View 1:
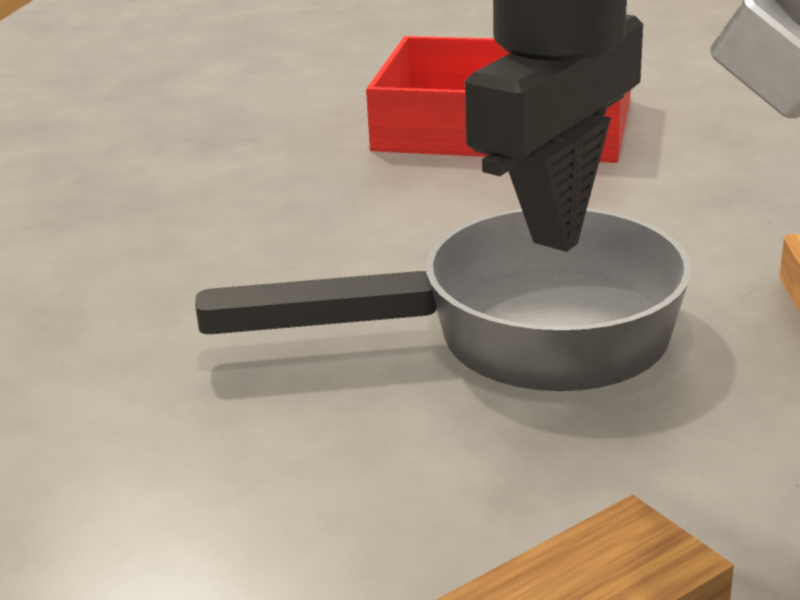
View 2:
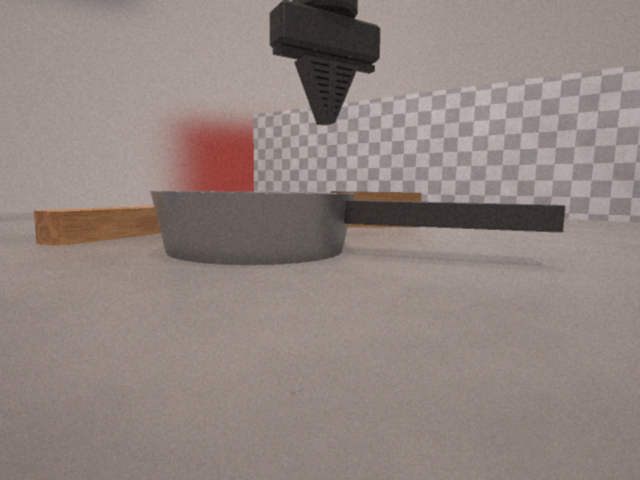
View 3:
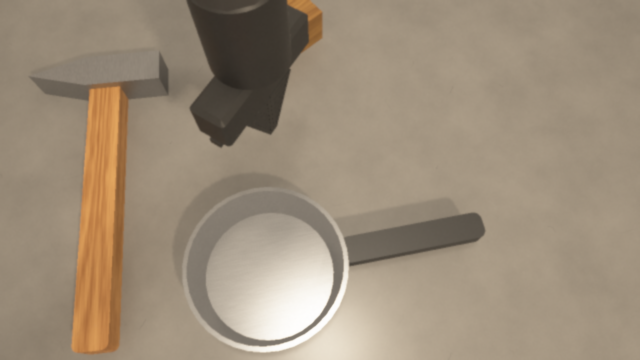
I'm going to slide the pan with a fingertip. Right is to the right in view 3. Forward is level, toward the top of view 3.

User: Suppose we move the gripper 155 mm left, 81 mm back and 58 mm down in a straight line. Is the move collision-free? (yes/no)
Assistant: yes
